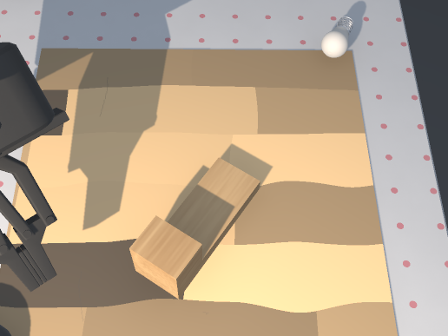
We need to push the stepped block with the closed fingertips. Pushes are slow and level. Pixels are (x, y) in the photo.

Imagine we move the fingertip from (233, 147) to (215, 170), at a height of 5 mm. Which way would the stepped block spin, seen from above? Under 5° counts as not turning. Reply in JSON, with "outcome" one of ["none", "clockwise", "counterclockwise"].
{"outcome": "none"}
